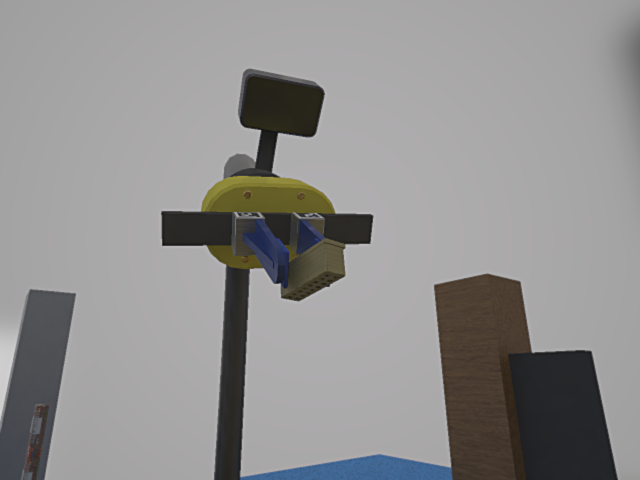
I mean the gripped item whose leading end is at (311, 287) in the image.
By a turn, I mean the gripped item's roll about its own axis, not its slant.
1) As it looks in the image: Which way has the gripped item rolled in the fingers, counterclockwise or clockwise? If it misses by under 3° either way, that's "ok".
clockwise
